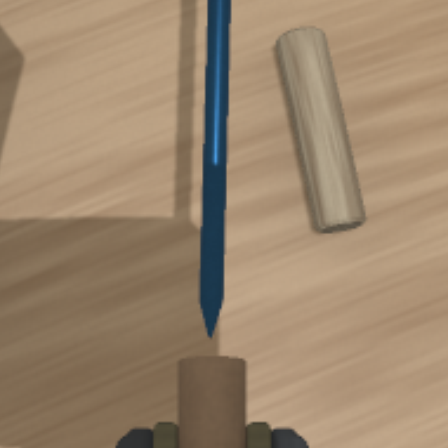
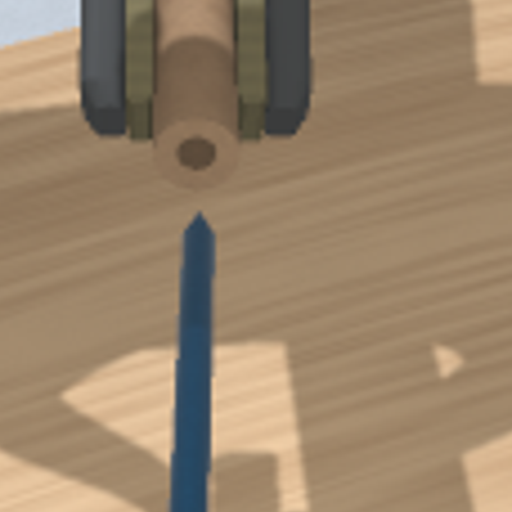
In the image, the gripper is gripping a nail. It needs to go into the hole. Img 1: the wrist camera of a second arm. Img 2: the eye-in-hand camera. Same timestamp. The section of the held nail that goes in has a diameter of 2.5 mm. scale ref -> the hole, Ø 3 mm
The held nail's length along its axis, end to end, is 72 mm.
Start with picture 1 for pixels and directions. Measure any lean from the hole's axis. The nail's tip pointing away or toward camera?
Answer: away

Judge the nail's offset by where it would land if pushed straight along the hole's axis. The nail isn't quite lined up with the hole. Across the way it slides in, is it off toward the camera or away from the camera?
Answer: away

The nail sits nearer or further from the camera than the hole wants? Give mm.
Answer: Further, 3.5 mm.

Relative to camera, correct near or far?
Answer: Near
